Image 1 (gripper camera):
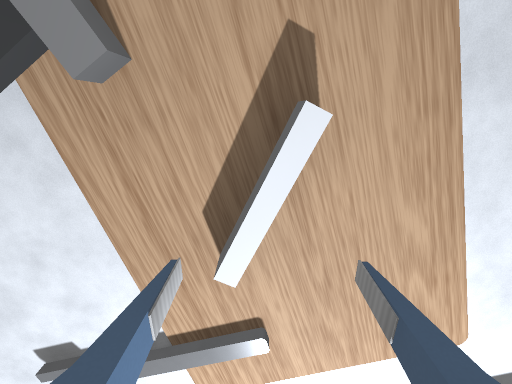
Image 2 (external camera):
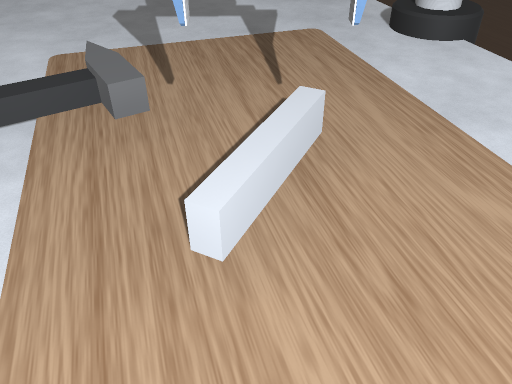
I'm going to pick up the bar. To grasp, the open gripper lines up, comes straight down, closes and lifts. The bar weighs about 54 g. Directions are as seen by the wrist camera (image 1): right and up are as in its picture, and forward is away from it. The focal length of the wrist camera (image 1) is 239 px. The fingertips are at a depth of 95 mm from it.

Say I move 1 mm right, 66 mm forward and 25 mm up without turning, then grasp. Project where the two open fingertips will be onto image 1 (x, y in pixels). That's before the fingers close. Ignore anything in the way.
(214, 200) and (317, 201)

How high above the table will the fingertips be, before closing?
14 mm

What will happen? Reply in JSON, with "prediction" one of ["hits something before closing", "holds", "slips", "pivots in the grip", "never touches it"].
{"prediction": "holds"}

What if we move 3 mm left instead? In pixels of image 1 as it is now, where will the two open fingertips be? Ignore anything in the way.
(173, 268) and (348, 270)

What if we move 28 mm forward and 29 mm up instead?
(198, 193) and (333, 194)

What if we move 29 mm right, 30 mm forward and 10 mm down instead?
(255, 269) and (388, 270)

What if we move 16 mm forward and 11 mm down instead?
(192, 280) and (341, 282)

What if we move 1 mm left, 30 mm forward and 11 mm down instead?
(198, 270) and (330, 272)

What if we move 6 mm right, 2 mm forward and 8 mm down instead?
(198, 286) and (368, 288)

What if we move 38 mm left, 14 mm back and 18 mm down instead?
(58, 333) and (261, 336)
